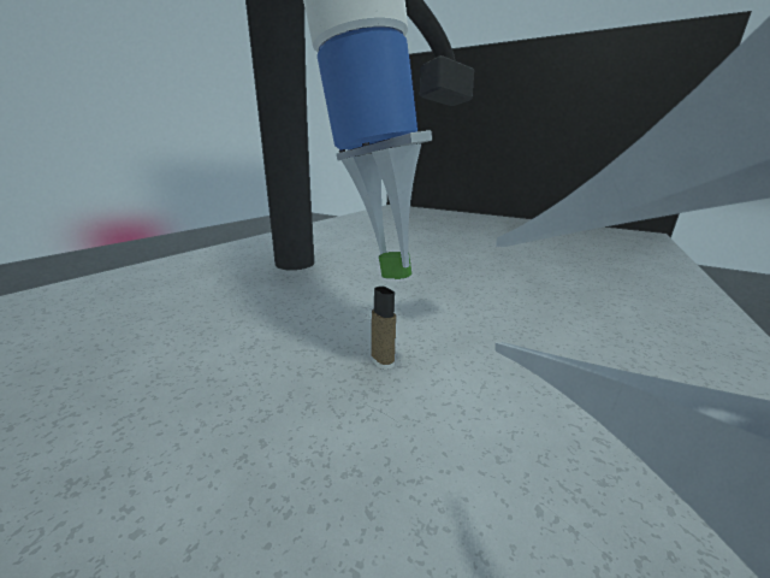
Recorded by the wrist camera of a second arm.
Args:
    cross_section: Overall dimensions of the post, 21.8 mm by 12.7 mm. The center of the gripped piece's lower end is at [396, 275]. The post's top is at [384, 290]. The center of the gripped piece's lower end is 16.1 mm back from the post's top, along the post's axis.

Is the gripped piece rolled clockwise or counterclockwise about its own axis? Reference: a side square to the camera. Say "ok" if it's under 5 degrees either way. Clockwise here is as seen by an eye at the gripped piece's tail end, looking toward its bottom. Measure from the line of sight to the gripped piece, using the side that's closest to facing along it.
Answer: Clockwise
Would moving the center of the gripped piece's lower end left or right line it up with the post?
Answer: Left
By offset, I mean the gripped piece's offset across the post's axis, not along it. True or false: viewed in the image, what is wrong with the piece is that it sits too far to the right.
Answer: True
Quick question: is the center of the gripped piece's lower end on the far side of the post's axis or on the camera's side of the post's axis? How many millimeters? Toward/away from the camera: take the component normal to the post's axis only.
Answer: Can't tell exactly from this view: somewhere between 9.0 mm to the camera's side and 2.0 mm to the far side. A closer look or another angle would help.
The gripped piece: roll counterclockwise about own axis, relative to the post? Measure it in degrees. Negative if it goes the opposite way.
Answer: 21.5
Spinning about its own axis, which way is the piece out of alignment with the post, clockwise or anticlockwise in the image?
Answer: It's out anticlockwise.
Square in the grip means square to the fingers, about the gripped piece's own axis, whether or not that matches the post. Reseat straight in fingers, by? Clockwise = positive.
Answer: +21.5°
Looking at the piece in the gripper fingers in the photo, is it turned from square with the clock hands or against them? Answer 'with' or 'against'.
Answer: against
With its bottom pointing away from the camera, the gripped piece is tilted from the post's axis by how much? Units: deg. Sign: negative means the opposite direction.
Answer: -1.7
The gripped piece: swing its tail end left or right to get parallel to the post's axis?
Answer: Right
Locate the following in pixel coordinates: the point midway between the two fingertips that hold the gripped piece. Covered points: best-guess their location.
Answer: [395, 264]
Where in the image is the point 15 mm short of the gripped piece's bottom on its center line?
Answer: [394, 258]
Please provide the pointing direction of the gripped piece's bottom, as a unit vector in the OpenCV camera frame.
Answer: [0.16, 0.92, 0.35]
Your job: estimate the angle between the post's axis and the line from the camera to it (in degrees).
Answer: 67.3 degrees
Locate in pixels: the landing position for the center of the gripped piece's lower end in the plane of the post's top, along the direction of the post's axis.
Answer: [396, 293]
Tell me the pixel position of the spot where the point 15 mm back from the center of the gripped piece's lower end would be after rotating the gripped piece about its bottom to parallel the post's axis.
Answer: [397, 258]
